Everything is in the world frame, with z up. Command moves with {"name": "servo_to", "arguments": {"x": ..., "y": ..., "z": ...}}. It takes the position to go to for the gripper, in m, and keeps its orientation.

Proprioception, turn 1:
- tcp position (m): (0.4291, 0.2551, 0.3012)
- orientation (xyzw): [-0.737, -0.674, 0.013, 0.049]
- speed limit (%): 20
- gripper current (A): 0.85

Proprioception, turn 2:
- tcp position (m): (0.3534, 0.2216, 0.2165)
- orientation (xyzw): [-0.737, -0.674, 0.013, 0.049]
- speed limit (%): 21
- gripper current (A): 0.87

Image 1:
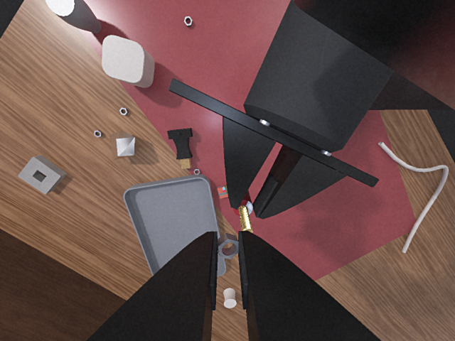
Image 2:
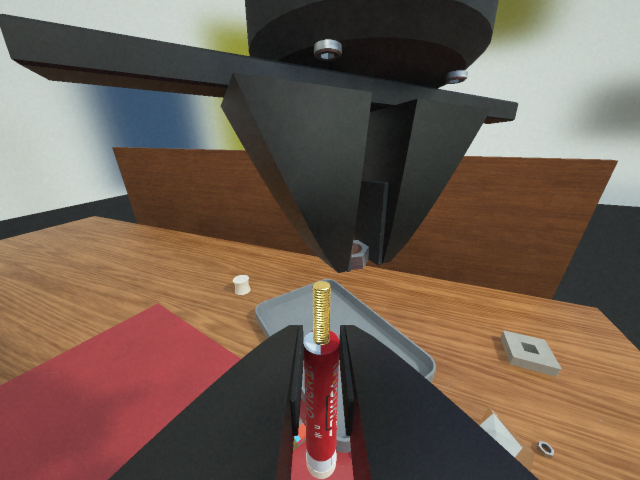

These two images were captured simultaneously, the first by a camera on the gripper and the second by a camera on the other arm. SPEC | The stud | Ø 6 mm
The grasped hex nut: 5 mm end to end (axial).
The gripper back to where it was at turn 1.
{"name": "servo_to", "arguments": {"x": 0.4291, "y": 0.2551, "z": 0.3012}}
